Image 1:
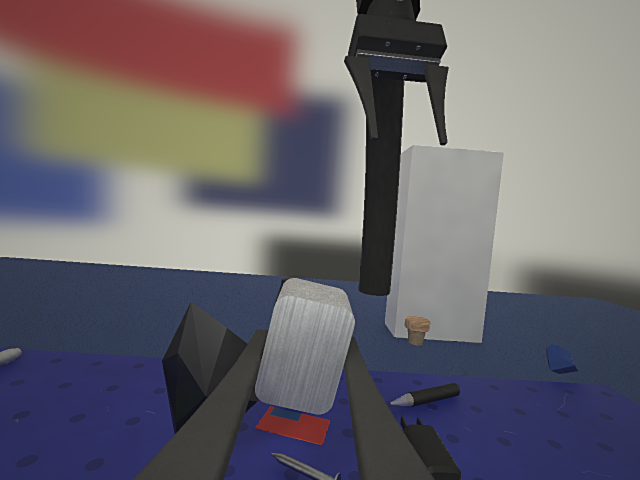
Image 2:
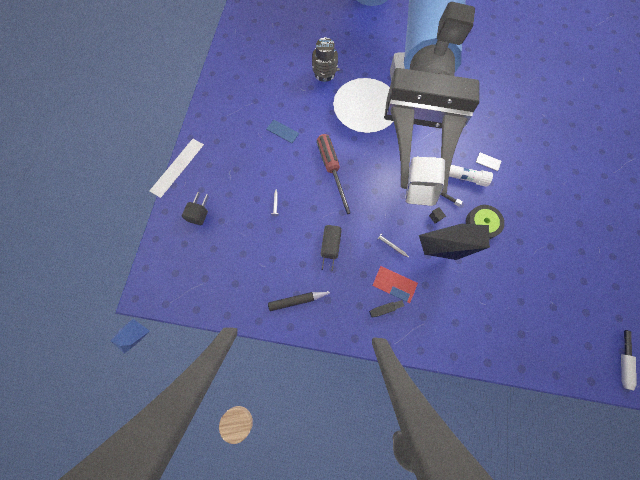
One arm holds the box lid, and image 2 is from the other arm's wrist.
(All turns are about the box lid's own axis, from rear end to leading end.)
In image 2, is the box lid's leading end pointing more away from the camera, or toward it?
Toward
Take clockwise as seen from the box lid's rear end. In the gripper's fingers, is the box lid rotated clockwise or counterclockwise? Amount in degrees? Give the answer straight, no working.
Clockwise, 9.6°
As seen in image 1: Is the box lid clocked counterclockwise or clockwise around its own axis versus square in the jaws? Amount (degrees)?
Clockwise, 9.6°
